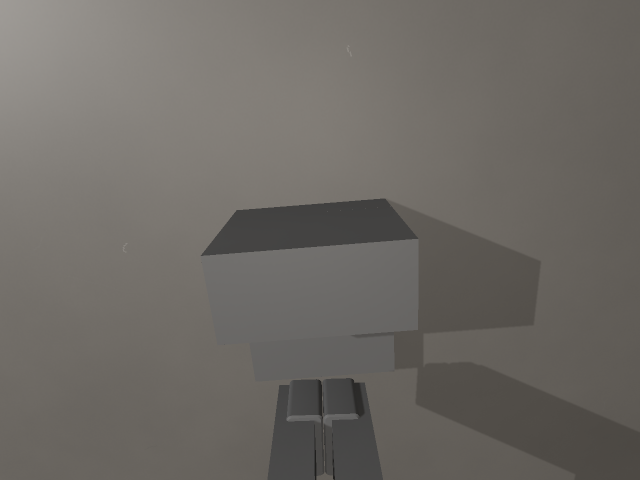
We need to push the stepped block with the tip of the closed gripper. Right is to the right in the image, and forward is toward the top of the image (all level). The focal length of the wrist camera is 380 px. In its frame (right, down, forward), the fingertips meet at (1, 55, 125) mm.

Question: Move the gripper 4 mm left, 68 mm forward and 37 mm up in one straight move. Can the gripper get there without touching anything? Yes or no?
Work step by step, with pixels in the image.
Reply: Path of the gripper's tip: (322, 406) to (305, 251)
Height above the table: 47 mm to 84 mm
Nothing is in the way.
Answer: Yes

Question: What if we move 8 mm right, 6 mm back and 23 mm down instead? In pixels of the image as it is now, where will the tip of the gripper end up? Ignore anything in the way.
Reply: (341, 375)

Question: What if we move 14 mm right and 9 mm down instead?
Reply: (360, 387)
